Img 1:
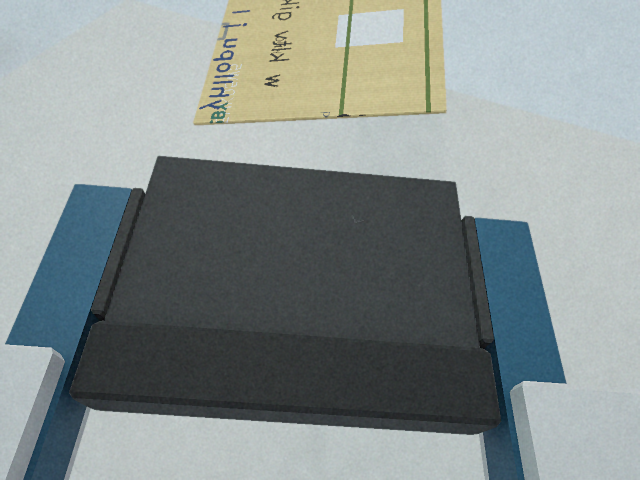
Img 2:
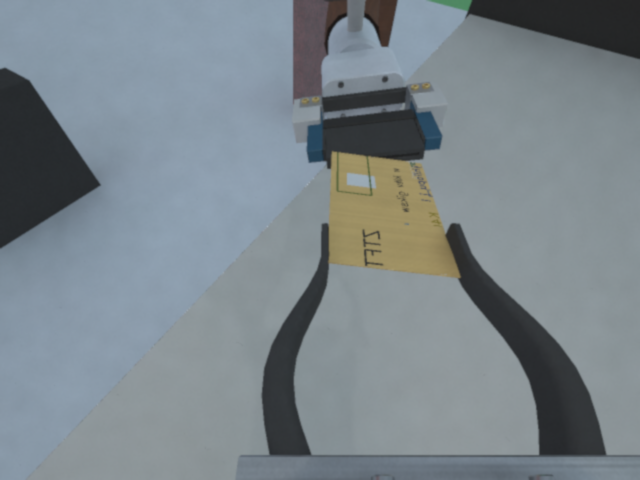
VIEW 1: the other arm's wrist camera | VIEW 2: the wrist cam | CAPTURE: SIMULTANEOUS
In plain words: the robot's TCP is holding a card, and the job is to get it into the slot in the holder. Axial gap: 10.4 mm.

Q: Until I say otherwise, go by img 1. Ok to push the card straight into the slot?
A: No. Tilt the card's tail end 2° to the left and 5° away from the viewer, pivoting on its tip. Twist it 14° anticlockwise, as seen from its tail end. Shift the card 7.9 mm away from the viewer. Then slide it straight in.

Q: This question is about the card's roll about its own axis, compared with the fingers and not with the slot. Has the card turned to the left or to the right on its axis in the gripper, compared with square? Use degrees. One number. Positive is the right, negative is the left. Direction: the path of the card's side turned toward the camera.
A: -7

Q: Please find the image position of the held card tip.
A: (312, 119)

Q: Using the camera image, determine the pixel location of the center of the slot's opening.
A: (307, 181)

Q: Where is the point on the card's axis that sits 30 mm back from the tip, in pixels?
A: (325, 23)

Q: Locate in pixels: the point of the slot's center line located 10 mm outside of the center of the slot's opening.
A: (310, 146)

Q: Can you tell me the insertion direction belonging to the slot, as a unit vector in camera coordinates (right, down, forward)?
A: [-0.05, 0.85, -0.52]

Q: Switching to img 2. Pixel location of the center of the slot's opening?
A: (374, 158)

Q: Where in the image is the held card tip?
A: (376, 158)

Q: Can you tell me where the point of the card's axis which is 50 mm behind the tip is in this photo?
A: (385, 212)

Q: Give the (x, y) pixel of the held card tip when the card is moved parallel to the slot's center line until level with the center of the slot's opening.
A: (374, 148)

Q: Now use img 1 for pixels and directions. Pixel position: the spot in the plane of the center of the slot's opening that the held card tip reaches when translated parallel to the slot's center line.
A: (309, 156)
